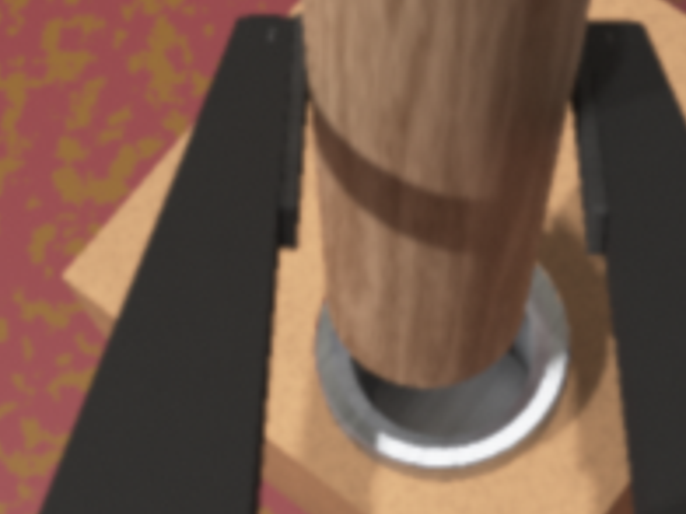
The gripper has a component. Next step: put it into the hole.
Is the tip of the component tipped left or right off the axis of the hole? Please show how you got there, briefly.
Tip at (426, 288)
50 mm back along its center line: (438, 94)
If it were straight, that would be at (388, 95)
The difference has a component of 49.7 px right
At about 12.17 px/mm, that's 49.7 / 12.17 = 4.1 mm
Its top leans asin(4.1 / 50) = 5° that way, so its tip points left
Answer: left
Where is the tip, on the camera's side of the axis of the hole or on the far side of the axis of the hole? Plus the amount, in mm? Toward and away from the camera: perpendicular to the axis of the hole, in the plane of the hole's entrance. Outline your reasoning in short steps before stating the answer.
Tip at (426, 288), hole at (440, 340)
Gap along the axis ≈ 22.0 mm
Pushed straight in, it lands at (438, 349)
Its miss has a component of 8.7 px towards the camera
Scale that way ≈ 8.44 px/mm
Offset = 8.7 / 8.44 = 1.0 mm
Answer: camera's side, 1.0 mm
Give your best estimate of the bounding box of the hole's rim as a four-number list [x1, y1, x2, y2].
[347, 252, 533, 432]
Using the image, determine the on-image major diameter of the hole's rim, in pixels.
186 px
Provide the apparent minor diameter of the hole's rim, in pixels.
179 px
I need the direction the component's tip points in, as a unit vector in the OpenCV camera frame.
[0.02, 0.45, 0.89]
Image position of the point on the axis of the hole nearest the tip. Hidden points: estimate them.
(428, 278)
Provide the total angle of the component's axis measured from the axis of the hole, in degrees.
5 degrees
